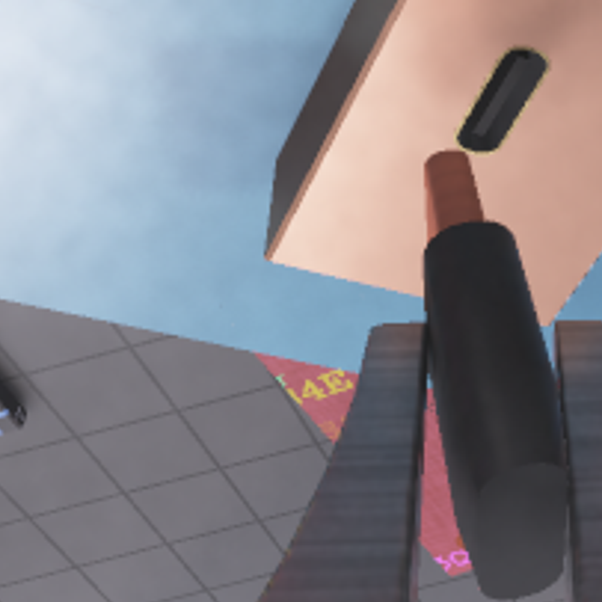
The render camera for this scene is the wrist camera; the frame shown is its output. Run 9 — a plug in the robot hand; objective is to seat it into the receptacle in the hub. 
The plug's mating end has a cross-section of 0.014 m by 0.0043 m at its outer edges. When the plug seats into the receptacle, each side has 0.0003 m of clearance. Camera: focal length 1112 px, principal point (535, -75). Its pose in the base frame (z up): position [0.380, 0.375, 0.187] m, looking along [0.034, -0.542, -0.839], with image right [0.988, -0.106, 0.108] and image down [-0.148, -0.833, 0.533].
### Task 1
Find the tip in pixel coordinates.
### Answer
(447, 204)
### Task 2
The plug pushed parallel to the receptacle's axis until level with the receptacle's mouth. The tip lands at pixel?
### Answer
(443, 122)
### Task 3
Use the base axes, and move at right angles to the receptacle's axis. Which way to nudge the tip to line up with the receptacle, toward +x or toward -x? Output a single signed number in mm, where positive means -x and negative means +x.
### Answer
-6.3
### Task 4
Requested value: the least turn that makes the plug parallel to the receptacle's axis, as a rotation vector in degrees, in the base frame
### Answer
[1, -7, 0]
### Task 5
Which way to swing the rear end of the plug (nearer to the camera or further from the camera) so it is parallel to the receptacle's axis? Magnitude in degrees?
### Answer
further, 1.9°
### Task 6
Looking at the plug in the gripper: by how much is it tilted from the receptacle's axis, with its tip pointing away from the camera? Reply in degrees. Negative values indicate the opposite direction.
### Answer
1.9
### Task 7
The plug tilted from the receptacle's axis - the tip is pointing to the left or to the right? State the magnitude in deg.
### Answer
left, 6.9°
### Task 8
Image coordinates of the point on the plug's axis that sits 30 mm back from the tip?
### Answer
(512, 490)
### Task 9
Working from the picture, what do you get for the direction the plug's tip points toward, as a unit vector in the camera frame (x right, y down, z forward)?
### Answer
[-0.23, -0.49, 0.84]
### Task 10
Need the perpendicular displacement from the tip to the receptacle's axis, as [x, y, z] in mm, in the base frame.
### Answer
[6.3, 1.5, 0.0]
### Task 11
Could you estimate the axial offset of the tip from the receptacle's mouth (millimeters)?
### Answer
11.5 mm
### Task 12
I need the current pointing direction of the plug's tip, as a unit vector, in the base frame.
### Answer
[-0.12, -0.02, -0.99]
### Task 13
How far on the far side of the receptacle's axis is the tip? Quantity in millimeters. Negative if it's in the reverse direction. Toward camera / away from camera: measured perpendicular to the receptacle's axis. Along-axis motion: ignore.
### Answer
2.0
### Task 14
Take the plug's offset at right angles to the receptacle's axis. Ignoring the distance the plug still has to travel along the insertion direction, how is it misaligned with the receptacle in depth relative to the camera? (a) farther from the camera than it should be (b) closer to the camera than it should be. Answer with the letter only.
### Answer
a
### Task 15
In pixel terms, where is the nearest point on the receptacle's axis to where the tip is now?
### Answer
(511, 182)
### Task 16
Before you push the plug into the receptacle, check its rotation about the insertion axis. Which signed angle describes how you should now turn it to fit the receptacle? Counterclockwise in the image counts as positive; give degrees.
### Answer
-25.2°
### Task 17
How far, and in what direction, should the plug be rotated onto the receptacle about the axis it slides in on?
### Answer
25.2 degrees clockwise
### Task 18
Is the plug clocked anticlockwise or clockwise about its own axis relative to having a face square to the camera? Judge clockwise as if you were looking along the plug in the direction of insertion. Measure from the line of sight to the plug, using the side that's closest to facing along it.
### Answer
clockwise
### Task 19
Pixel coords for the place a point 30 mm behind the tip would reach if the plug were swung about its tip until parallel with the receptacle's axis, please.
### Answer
(464, 507)
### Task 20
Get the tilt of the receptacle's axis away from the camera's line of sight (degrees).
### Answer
41.5°
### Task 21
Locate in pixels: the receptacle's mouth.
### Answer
(501, 102)
